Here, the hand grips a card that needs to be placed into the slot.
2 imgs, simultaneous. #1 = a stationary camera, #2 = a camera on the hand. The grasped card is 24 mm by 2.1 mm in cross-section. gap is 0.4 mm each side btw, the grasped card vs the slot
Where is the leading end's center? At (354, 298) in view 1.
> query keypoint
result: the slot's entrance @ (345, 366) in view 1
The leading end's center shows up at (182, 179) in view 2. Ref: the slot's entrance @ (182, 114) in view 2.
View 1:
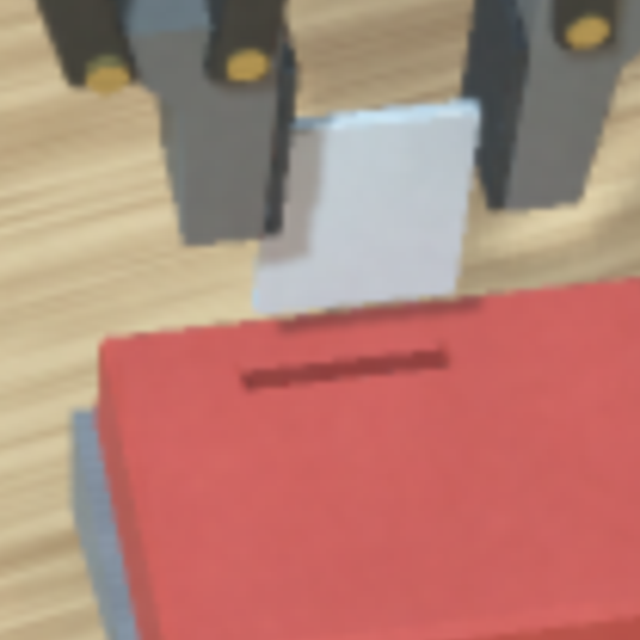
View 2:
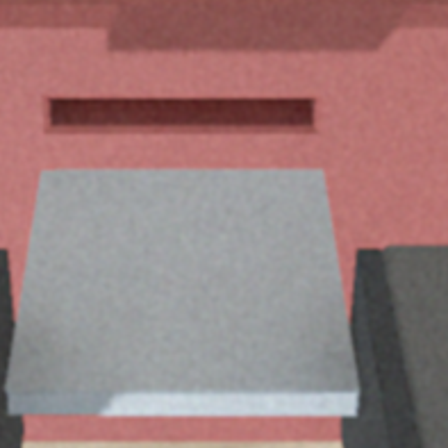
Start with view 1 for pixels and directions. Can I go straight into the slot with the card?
Yes. It's lined up and straight, so push it straight in.
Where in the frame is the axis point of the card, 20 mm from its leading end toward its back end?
(367, 186)
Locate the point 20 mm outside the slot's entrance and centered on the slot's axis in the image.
(358, 257)
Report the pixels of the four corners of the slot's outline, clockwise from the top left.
(242, 368), (443, 345), (448, 363), (246, 387)
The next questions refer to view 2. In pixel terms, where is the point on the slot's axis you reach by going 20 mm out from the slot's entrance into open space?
(182, 222)
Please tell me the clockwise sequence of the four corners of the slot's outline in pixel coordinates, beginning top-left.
(47, 100), (316, 100), (314, 128), (49, 128)
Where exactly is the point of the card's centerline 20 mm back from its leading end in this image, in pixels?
(182, 307)
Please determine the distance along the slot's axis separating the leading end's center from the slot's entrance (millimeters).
13
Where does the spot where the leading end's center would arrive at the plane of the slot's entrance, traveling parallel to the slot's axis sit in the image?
(182, 114)
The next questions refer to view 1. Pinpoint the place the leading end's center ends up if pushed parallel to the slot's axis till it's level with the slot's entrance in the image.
(346, 366)
